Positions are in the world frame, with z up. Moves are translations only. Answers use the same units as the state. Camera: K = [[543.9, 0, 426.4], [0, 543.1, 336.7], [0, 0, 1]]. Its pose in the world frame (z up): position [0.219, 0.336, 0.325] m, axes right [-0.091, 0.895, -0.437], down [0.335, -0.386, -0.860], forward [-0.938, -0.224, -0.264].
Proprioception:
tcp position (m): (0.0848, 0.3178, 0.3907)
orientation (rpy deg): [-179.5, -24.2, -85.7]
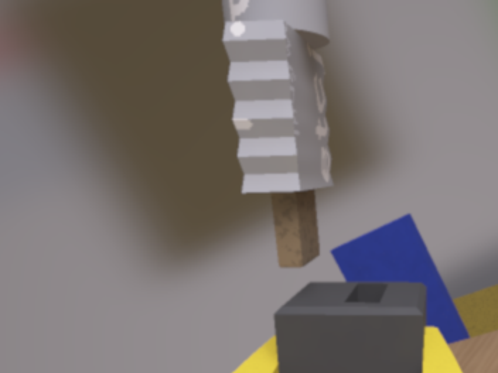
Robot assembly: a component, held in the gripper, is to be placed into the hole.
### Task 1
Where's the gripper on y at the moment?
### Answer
0.3178 m

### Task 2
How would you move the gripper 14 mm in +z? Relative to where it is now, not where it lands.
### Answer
(0.0000, 0.0000, 0.0140)

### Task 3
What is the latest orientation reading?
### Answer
[-179.5, -24.2, -85.7]
